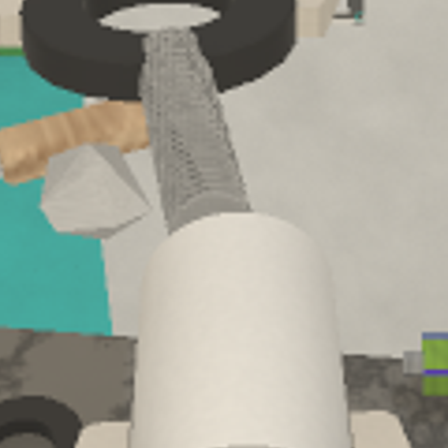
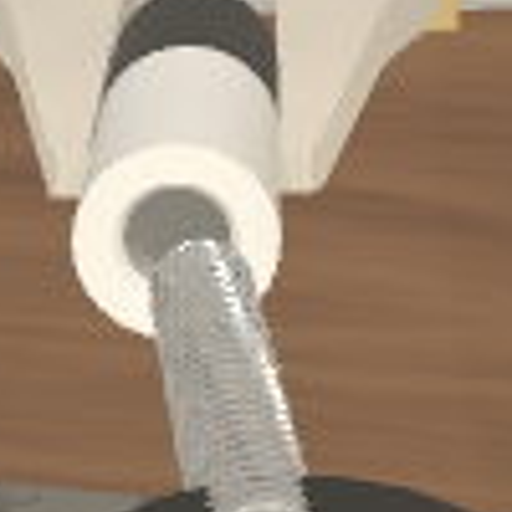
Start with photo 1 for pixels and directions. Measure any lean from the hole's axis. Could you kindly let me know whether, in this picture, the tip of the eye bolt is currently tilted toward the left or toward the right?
The tip is tilted toward the right.

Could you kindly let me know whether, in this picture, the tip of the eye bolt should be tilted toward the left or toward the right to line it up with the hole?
The tip should be tilted toward the left.

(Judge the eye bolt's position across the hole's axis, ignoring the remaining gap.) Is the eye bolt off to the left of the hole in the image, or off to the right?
It's off to the left.

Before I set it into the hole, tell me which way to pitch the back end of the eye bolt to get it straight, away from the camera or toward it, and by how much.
Toward the camera by 5°

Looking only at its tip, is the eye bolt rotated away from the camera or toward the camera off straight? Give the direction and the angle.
Toward the camera, 5°

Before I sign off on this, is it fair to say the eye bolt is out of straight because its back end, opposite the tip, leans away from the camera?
Yes
